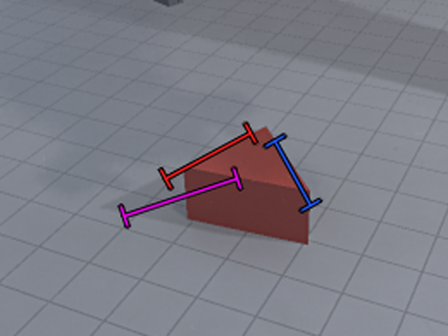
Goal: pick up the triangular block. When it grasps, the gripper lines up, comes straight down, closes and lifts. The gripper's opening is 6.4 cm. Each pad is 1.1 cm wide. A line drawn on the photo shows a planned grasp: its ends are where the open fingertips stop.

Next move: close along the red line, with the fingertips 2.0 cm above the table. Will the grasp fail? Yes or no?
Yes
